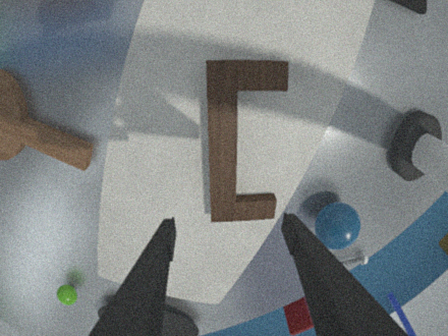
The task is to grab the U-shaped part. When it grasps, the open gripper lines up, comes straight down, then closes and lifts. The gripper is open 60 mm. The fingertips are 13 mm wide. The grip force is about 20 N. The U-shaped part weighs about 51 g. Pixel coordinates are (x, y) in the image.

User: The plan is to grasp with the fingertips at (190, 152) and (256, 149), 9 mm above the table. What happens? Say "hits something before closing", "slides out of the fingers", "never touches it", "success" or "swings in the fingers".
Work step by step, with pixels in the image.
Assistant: Way in: clear.
The fingers overlap it by 5 mm from their tips.
Width at the pads: 24 mm
Once gripped, the pads press on it head-on.
Weight: about 51 g
Center of mass: (235, 149), 12 mm horizontally from the middle of where it's gripped
The pads can hold that.
Answer: success
